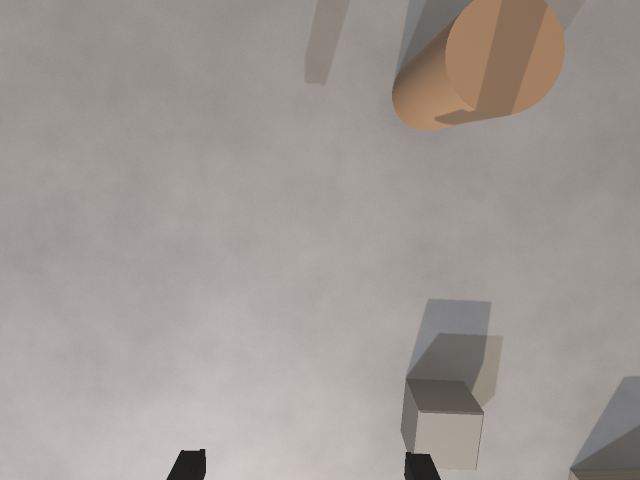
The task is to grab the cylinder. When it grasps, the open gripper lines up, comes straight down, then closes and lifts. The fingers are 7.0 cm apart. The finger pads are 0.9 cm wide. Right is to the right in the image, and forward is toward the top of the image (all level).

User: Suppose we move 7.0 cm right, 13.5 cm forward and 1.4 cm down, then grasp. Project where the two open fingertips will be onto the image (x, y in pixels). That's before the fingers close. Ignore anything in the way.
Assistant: (410, 62) and (623, 69)

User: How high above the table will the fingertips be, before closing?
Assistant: 10.8 cm

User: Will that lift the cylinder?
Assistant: No.

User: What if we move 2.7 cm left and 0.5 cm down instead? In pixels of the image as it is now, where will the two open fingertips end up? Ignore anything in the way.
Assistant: (133, 450) and (326, 453)

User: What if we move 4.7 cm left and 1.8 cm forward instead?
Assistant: (64, 416) and (269, 419)

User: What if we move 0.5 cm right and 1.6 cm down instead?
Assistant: (228, 432) and (408, 435)

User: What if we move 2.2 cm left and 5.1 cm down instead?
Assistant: (185, 385) and (336, 388)
